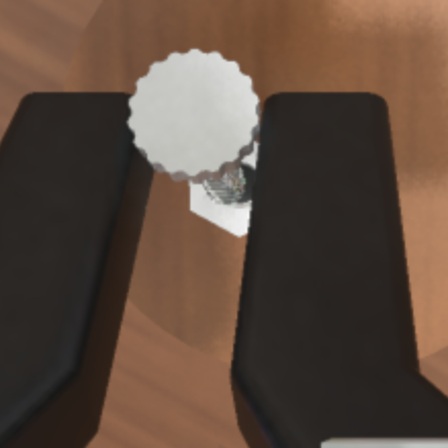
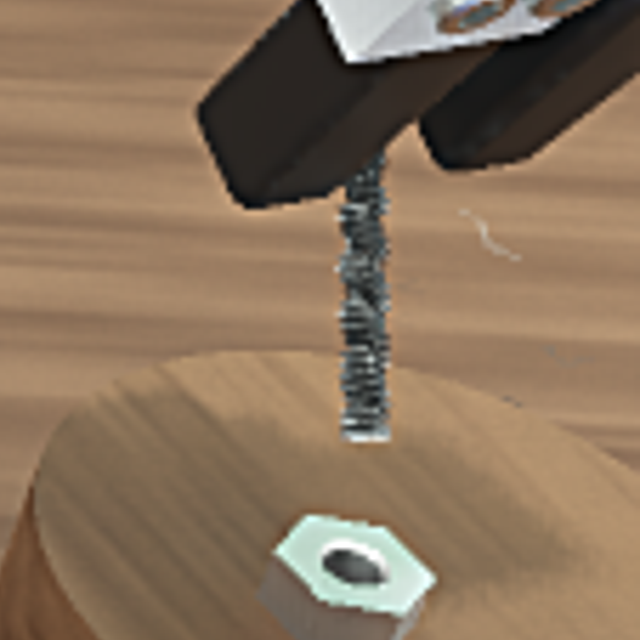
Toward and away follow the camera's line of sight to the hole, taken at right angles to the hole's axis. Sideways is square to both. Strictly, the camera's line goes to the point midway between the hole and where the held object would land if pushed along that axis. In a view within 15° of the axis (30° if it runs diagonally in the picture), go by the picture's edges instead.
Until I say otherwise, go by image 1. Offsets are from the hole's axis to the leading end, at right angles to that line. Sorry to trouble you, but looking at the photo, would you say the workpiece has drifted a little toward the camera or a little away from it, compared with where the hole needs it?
toward
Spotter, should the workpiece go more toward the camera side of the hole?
No
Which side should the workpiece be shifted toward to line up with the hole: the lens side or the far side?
the far side
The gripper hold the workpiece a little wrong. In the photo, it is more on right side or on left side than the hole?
Left side
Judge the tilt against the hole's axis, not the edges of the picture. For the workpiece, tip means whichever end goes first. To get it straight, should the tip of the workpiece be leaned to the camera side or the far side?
Lean it 33.1° to the camera side.
